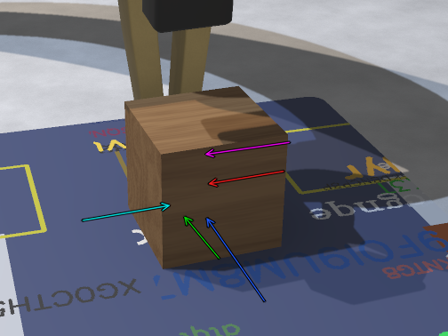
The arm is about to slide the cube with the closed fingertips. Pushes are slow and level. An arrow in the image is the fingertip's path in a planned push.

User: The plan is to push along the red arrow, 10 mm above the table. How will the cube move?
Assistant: It slides, and turns counterclockwise by about 30° (seen from above).

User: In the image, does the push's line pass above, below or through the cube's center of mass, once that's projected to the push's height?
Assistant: Above it

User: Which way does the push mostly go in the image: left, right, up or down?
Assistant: left
